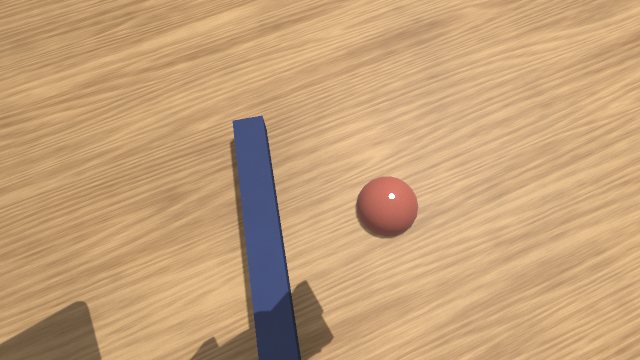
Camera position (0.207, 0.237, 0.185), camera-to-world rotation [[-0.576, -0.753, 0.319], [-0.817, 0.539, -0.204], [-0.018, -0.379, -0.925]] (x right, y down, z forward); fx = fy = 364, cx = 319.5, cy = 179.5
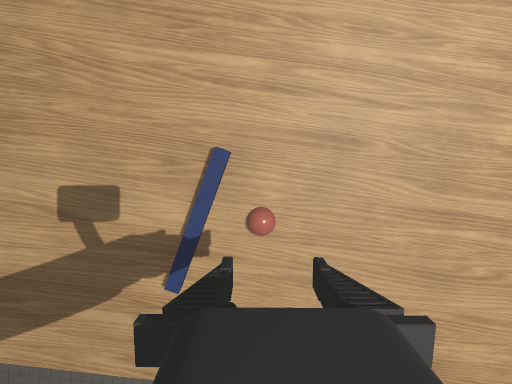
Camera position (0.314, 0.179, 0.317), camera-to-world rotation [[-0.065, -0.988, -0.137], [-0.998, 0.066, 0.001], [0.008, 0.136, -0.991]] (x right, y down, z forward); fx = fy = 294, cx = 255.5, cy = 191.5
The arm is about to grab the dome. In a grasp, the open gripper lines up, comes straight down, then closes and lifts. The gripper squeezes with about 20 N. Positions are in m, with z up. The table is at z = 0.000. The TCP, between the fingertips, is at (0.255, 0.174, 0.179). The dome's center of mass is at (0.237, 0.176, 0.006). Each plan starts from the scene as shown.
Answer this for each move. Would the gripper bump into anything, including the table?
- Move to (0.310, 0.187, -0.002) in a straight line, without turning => Yes
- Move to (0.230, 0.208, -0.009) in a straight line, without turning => Yes
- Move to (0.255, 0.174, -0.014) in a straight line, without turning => Yes
